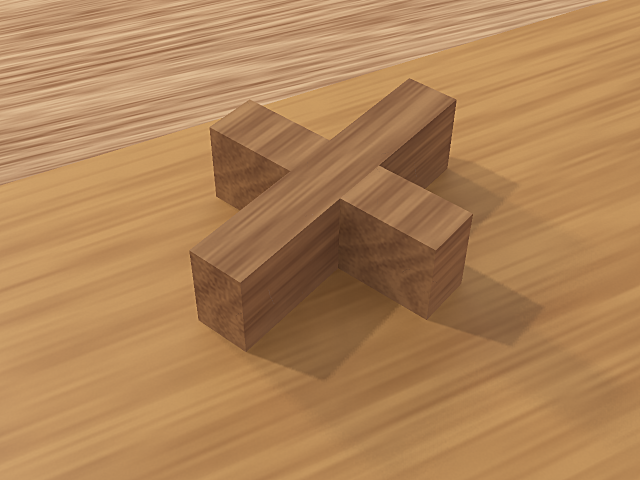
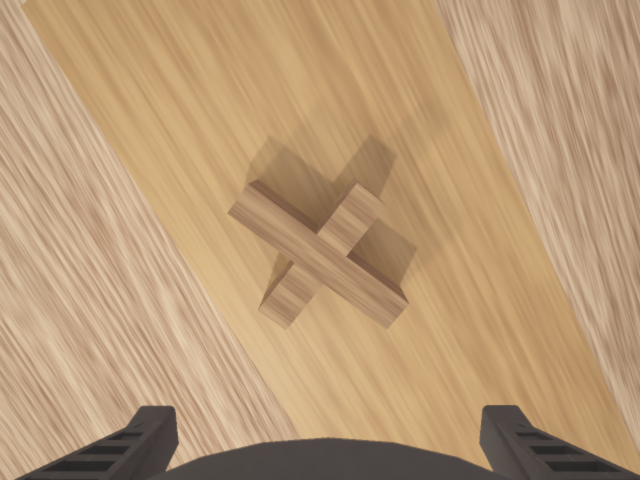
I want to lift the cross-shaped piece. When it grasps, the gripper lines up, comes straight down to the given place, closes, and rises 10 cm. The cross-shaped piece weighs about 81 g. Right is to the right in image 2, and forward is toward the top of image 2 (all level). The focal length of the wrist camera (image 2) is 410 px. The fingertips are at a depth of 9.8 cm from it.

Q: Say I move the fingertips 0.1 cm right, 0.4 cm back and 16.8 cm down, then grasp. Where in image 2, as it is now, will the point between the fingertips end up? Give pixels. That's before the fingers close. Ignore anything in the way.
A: (328, 254)

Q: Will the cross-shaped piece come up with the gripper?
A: Yes

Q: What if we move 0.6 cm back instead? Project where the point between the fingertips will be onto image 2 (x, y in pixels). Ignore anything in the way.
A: (327, 447)
